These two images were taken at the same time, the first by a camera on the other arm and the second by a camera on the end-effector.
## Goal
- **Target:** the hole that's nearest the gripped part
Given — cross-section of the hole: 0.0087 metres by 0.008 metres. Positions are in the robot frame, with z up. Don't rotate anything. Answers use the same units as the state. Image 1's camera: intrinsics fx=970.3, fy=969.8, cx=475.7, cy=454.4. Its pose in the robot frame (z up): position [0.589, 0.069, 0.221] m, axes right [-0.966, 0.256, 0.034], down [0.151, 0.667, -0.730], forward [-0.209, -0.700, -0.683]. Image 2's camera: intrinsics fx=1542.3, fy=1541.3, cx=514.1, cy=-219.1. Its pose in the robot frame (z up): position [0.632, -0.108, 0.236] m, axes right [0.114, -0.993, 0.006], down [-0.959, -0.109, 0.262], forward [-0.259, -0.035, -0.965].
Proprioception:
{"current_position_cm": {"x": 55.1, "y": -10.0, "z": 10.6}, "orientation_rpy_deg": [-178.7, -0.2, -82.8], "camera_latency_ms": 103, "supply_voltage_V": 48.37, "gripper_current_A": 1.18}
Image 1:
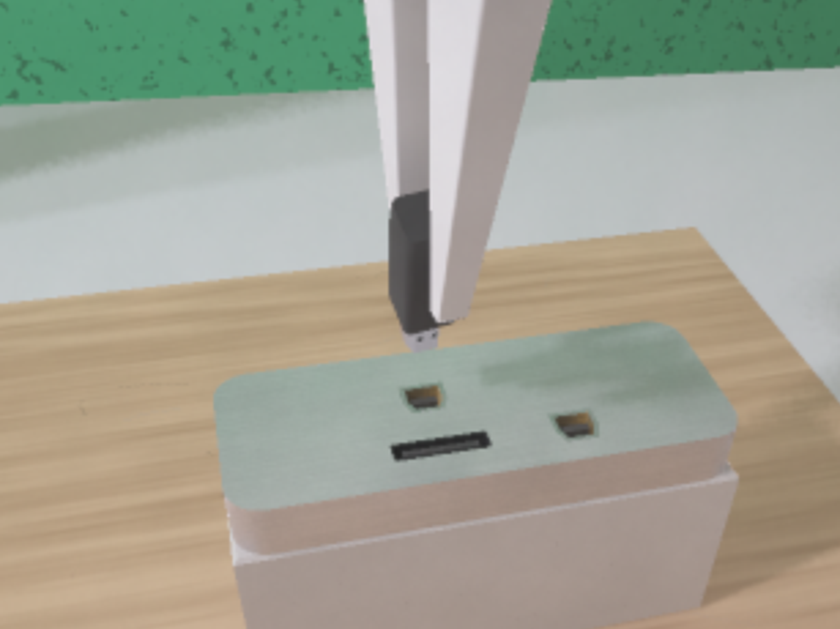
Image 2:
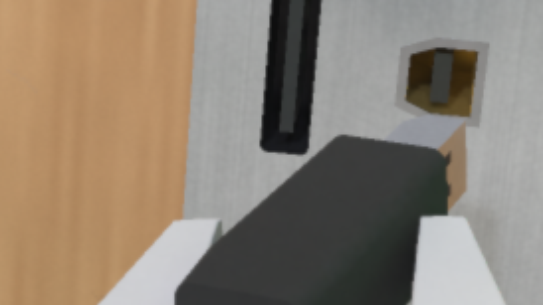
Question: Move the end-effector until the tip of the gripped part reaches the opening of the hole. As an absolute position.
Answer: {"x": 55.0, "y": -10.0, "z": 8.8}

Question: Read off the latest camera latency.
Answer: 103 ms

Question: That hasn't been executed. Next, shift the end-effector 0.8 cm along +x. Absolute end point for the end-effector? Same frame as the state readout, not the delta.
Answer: {"x": 55.9, "y": -10.0, "z": 10.6}
